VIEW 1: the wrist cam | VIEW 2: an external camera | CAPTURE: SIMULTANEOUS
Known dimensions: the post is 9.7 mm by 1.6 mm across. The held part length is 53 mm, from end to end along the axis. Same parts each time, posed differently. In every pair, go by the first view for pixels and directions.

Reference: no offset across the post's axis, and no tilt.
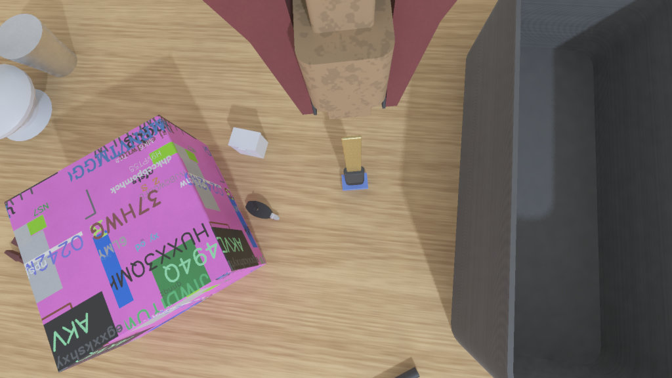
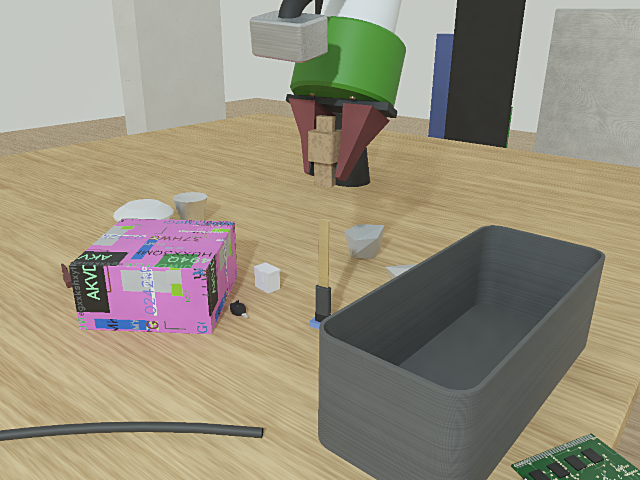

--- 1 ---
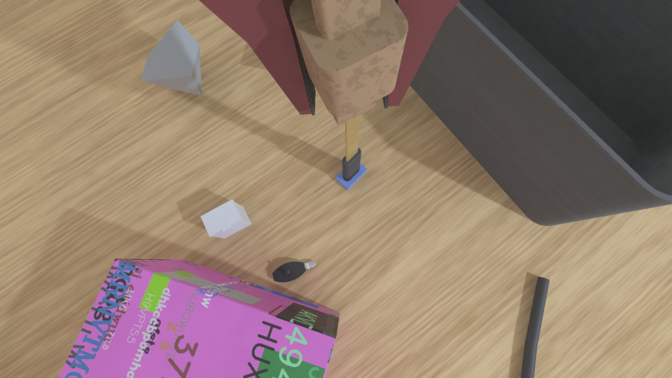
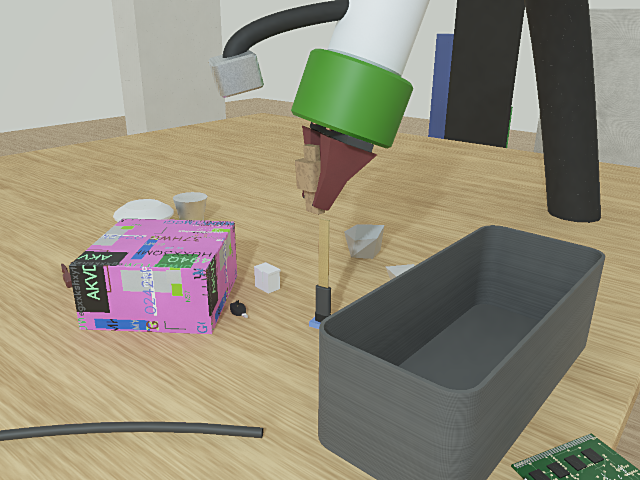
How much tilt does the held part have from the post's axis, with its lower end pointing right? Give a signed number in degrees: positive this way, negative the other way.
+2
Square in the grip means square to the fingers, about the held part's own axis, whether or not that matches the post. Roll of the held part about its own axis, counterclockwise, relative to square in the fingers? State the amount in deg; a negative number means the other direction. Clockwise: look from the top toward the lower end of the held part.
+23
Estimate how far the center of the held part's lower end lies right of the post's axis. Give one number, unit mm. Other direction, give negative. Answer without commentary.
-0.4
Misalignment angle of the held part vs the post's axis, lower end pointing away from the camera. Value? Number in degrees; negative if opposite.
+4
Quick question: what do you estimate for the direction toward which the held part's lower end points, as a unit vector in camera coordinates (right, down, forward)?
[0.07, 0.18, 0.98]

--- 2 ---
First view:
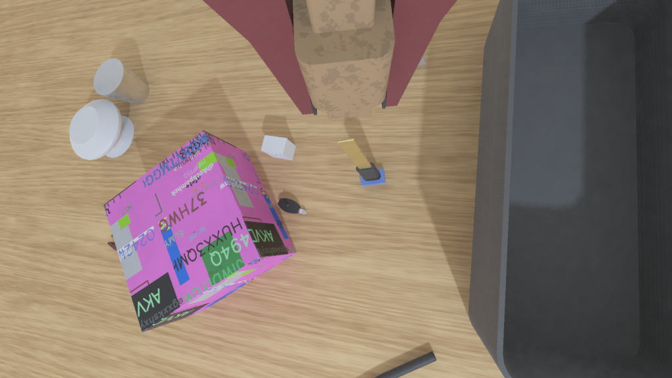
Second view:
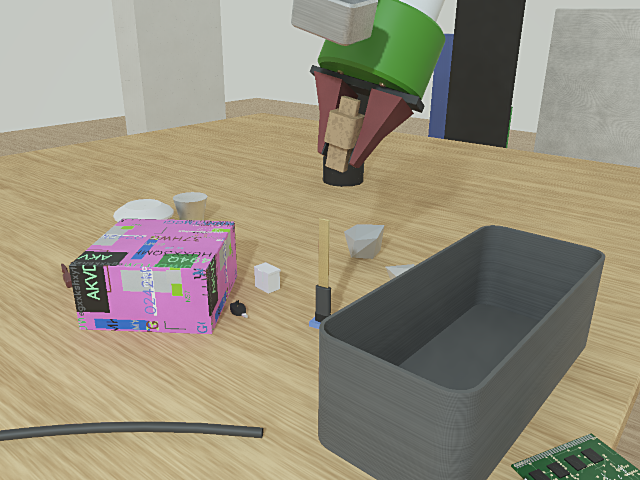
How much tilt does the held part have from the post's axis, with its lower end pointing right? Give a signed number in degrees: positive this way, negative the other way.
-11
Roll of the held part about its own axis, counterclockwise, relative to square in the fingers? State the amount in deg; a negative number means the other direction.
0
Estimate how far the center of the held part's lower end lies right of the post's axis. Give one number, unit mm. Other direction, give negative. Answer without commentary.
+13.0
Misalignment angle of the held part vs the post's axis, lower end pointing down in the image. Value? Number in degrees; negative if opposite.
+1
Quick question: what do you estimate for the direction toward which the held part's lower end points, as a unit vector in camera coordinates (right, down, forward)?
[0.07, 0.18, 0.98]
